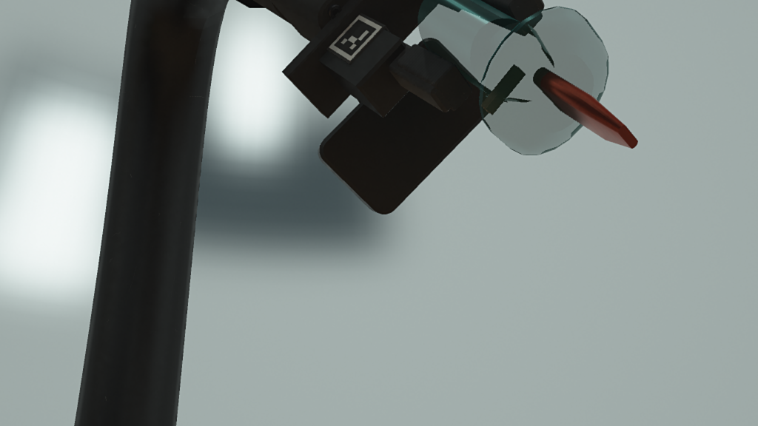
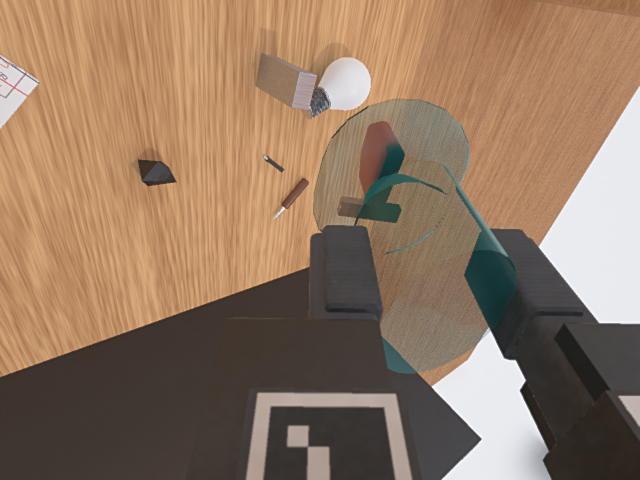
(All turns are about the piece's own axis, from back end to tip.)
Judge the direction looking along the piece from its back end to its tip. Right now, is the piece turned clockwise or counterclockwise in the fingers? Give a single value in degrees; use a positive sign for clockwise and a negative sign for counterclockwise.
10

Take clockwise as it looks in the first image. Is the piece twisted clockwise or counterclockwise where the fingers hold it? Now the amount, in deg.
Counterclockwise, 10°

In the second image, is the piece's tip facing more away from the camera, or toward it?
Away

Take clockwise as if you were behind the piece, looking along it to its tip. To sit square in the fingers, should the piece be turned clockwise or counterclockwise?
Counterclockwise
